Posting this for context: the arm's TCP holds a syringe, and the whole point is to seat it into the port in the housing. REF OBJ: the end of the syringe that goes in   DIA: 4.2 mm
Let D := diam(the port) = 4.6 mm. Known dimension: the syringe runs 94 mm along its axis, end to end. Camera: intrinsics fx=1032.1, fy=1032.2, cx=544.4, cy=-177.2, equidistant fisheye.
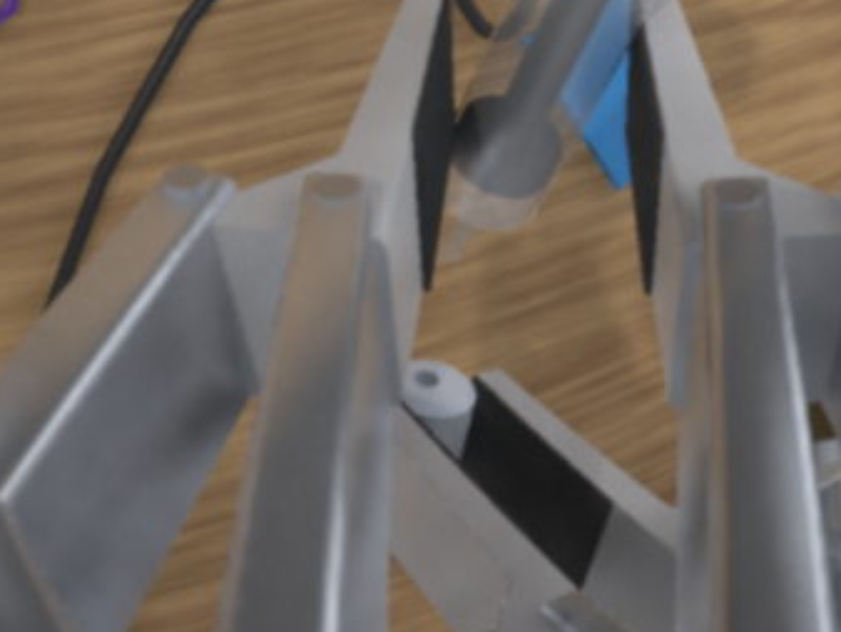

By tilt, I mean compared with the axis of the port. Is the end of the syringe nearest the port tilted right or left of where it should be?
left
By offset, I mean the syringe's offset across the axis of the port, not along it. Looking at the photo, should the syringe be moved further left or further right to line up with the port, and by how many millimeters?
Further right, 1 mm
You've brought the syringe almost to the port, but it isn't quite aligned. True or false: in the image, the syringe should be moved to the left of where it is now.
False
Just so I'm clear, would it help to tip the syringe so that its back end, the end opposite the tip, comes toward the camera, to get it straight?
No
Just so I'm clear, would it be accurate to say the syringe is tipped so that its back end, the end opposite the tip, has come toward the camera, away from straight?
Yes
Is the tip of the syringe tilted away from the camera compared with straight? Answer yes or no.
yes
